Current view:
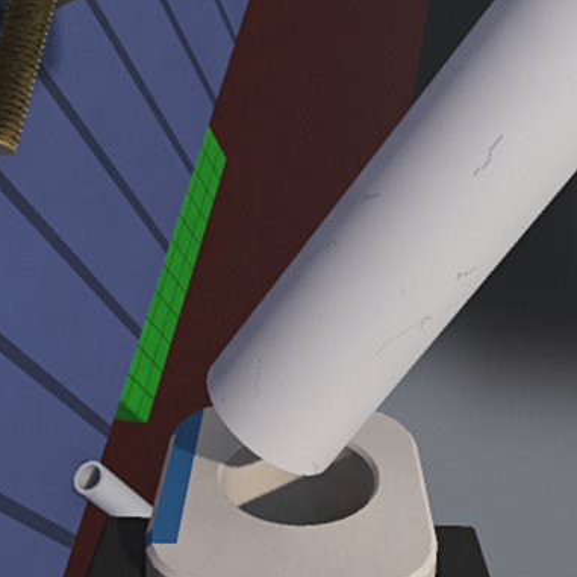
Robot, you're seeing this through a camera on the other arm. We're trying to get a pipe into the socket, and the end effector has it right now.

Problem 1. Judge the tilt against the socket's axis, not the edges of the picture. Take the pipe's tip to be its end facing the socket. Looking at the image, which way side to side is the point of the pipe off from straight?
Left
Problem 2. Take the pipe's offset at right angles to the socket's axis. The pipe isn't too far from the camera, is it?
Yes, it is.
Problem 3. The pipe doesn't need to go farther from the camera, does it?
No, it doesn't.
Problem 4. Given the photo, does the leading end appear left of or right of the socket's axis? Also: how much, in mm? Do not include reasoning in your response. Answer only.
Left, 3.4 mm
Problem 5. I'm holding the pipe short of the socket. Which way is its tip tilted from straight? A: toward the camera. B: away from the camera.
B
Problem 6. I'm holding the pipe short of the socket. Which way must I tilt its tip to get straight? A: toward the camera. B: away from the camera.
A
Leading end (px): x=270, y=413
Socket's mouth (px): x=298, y=472
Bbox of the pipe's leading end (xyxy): [206, 358, 331, 475]
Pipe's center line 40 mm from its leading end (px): x=501, y=126
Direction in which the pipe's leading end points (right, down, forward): [-0.59, 0.78, 0.21]
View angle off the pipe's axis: 62°
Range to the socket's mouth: 10.6 cm
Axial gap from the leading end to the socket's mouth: 6.5 mm
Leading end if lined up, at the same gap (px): x=301, y=419
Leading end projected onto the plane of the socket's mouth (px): x=268, y=467
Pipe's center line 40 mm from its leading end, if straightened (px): x=285, y=48
